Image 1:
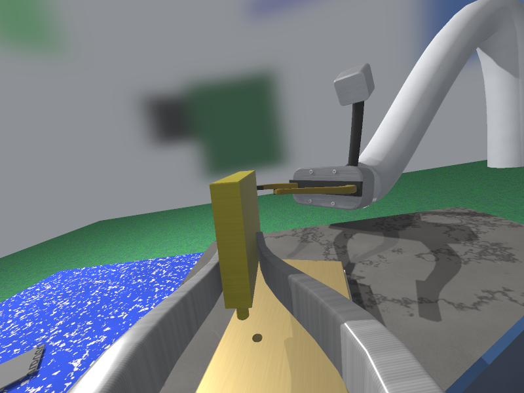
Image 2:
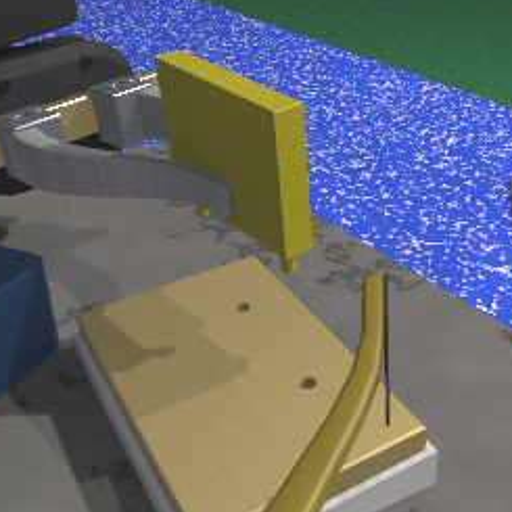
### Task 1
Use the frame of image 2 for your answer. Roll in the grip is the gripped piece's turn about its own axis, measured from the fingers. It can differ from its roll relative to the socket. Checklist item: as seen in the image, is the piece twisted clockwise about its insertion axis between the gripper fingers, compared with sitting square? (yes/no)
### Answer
Yes

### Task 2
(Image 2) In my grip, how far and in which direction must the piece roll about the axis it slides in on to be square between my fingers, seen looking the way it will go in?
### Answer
9° counterclockwise

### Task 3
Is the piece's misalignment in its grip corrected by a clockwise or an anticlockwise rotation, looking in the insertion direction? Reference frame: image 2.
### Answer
Anticlockwise

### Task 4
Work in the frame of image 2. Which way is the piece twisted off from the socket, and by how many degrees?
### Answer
Counterclockwise, 10°

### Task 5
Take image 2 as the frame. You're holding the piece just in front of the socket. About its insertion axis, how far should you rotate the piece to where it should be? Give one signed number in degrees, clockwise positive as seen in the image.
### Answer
+10°

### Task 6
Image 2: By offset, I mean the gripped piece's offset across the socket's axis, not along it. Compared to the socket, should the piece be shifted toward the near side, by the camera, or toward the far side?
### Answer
Toward the near side, 19 mm.

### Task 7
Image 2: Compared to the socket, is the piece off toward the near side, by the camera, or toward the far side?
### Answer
Toward the far side, 19 mm.

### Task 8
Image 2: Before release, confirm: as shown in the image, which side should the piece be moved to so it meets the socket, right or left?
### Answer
Right
